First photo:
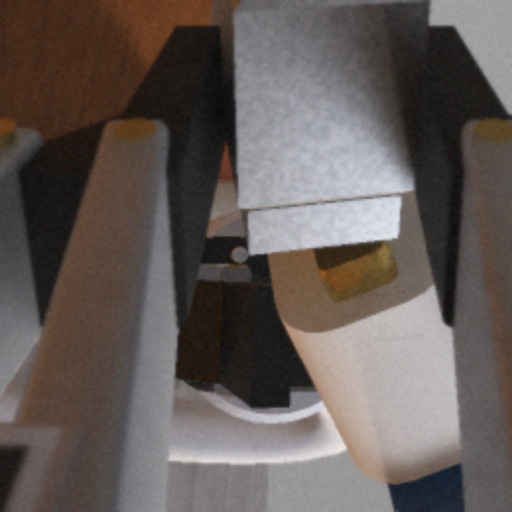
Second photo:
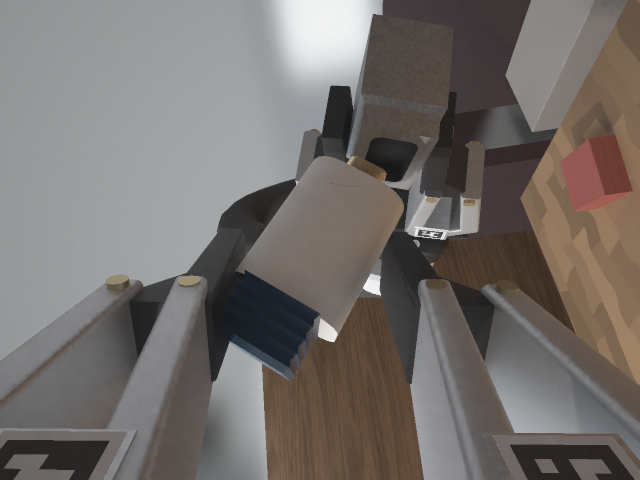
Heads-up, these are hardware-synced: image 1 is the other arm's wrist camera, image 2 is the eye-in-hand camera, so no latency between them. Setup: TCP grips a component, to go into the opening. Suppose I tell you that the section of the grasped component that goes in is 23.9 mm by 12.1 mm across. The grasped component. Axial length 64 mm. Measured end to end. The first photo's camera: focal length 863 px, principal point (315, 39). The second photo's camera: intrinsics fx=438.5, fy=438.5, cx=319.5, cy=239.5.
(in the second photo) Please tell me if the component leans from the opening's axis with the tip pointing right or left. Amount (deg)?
Right, 21.1°
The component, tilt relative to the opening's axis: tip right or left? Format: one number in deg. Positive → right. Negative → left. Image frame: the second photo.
21.1
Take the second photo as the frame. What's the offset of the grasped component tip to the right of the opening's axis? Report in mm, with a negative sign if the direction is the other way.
-6
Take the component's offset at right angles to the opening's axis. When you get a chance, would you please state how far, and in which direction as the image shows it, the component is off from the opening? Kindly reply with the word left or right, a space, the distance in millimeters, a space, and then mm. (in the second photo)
left 6 mm
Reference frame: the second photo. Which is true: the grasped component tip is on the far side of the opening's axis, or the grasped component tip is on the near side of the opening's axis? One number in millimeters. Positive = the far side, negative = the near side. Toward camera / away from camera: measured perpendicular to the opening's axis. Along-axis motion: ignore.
0
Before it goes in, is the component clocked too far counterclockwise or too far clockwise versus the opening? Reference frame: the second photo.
counterclockwise
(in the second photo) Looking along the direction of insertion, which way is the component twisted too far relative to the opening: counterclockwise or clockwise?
counterclockwise
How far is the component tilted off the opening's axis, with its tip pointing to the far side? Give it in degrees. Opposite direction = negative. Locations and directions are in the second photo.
2.9
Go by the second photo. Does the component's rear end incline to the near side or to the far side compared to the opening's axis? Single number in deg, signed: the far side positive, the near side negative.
-2.9
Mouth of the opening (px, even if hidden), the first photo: (303, 179)
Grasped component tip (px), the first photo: (339, 215)
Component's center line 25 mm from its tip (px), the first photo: (383, 311)
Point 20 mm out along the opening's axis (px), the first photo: (302, 272)
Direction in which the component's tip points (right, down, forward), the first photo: [-0.34, -0.81, -0.48]
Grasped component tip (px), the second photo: (365, 180)
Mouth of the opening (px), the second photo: (387, 161)
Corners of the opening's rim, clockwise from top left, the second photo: (372, 135), (420, 144), (400, 183), (359, 176)
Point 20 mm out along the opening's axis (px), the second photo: (380, 218)
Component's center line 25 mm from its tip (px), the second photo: (326, 244)
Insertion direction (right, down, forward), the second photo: [0.16, -0.93, 0.32]
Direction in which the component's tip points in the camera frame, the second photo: [0.50, -0.81, 0.31]
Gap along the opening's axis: 8 mm
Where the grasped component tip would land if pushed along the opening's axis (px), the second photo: (368, 159)
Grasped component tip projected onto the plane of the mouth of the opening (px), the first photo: (341, 178)
